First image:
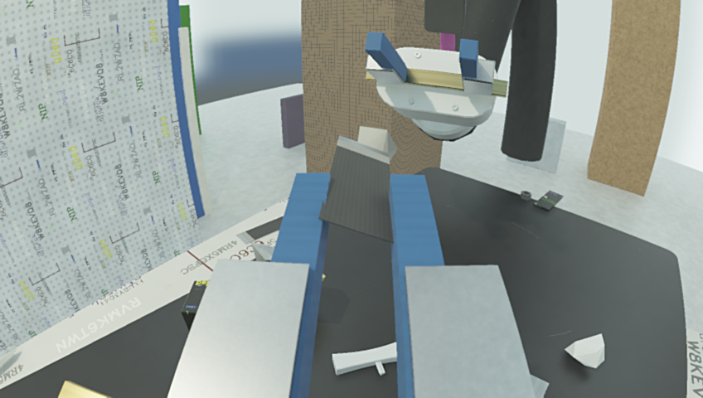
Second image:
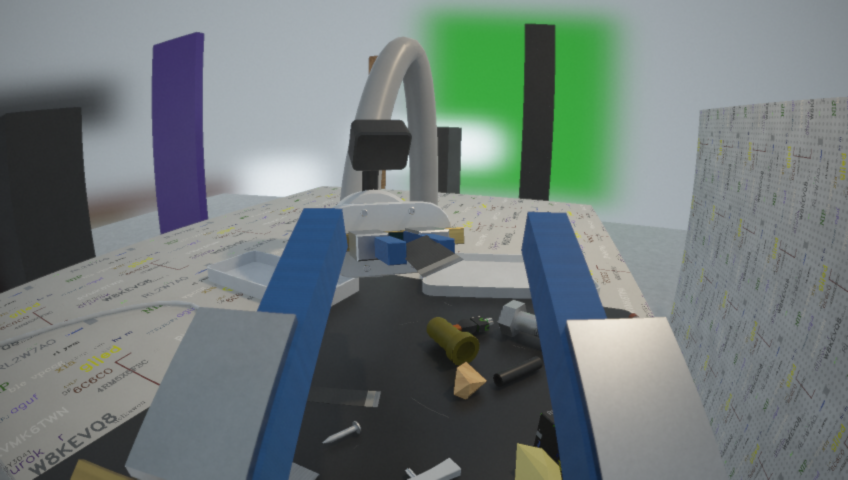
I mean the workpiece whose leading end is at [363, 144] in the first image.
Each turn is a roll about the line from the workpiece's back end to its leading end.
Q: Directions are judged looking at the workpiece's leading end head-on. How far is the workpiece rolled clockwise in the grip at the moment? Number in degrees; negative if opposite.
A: -20

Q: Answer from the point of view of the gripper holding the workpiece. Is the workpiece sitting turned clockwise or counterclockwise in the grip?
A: clockwise
